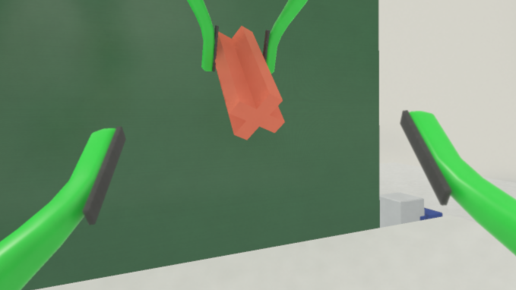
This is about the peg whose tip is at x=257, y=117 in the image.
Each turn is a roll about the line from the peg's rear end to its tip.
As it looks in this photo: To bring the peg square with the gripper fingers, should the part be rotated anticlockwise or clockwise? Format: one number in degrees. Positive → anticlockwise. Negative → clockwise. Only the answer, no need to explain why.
25.6
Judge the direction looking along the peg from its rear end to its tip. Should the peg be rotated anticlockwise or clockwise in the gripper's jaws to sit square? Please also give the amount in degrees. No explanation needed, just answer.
Clockwise, 25.6 degrees
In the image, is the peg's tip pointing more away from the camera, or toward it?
Toward
